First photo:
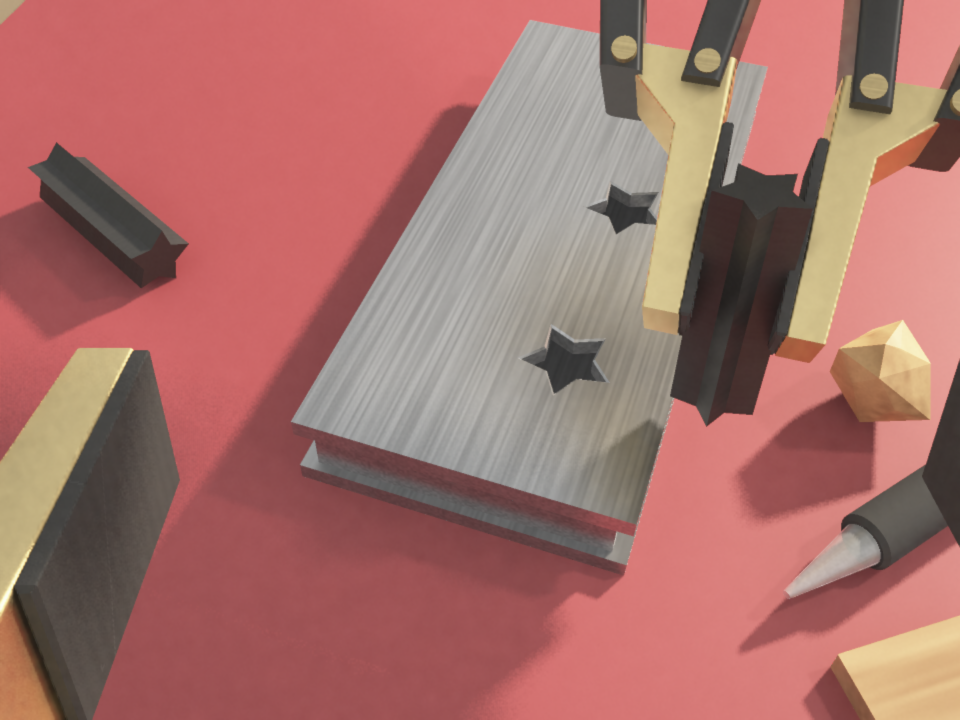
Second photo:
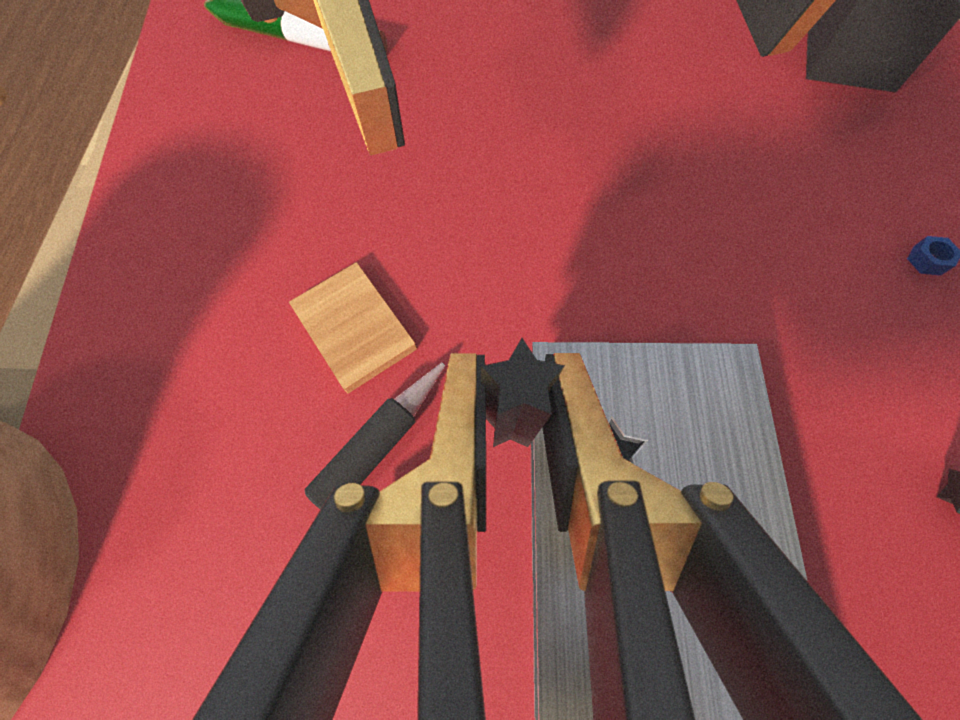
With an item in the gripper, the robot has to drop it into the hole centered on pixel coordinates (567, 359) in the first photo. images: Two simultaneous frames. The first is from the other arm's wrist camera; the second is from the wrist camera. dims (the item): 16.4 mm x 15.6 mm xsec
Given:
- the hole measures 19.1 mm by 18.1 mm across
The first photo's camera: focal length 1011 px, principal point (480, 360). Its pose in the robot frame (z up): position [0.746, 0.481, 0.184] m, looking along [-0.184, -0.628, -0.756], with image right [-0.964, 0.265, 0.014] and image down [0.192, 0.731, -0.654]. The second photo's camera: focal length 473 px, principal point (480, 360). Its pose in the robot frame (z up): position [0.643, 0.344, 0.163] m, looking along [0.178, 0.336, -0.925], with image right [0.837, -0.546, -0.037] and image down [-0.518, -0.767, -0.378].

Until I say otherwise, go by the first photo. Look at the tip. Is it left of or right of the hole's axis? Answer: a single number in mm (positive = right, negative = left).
30.8
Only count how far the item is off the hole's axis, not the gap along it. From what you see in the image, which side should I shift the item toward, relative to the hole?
The left
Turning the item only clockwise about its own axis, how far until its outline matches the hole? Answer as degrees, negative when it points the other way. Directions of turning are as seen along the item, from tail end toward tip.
2
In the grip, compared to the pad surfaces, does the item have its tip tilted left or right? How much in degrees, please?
0 degrees
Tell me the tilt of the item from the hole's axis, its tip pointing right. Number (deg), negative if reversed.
1
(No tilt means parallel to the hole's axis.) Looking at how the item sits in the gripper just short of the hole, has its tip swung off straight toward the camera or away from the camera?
Its tip has swung 5° toward the camera.
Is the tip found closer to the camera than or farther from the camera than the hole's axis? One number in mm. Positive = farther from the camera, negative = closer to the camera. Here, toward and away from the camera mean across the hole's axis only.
-8.5
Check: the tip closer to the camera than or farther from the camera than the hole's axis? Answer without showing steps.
Closer
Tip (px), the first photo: (712, 396)
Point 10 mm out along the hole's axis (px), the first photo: (571, 327)
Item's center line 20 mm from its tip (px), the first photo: (731, 322)
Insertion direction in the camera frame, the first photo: [-0.01, 0.65, 0.76]
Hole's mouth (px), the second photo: (614, 450)
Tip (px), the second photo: (509, 423)
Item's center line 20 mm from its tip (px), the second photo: (514, 409)
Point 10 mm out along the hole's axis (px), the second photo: (622, 443)
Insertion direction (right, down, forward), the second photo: [0.04, 0.38, 0.92]
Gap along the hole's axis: 7.3 mm
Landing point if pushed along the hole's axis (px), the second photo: (509, 429)
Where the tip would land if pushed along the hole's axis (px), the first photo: (706, 418)
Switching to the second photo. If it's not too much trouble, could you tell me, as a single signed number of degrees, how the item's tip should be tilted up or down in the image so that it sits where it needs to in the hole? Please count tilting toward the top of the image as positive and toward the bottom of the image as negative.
-5°
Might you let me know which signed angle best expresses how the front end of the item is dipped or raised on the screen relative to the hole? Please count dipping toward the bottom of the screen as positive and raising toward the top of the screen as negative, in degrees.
-5°
